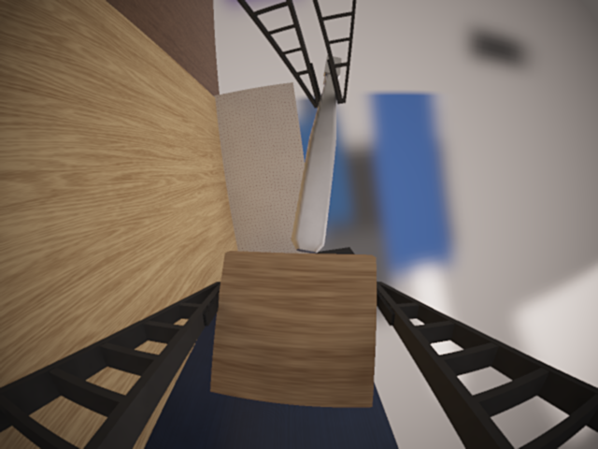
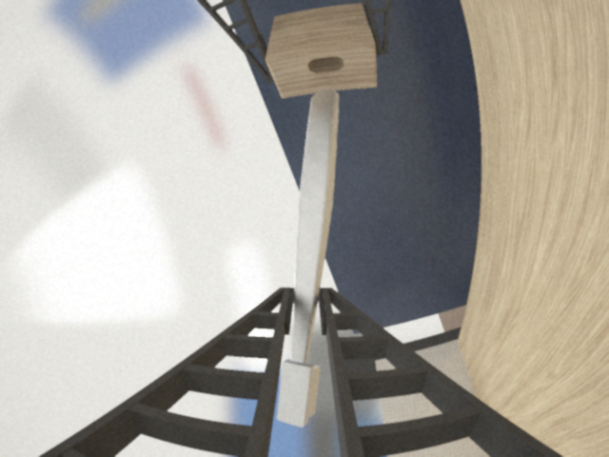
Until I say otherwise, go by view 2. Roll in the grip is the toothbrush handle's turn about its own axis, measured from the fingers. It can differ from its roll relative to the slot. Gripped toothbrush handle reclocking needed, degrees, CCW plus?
-24°
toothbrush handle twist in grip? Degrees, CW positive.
-24°
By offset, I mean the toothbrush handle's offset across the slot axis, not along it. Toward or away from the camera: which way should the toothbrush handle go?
Toward the camera
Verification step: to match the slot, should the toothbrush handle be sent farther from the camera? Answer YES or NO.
NO
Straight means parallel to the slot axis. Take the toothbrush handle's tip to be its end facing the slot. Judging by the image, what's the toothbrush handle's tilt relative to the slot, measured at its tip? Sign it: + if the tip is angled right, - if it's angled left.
5°
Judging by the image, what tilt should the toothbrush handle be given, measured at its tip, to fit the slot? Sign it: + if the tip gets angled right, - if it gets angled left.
-5°
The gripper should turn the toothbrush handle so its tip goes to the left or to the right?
So the tip goes to the left.
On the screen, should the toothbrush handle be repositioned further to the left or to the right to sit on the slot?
It should be repositioned further to the right.
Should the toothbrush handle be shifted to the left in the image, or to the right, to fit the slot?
It should be shifted to the right.
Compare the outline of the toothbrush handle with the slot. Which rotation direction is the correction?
Clockwise
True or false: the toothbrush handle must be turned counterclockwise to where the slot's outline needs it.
False
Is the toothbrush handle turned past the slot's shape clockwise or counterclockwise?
counterclockwise
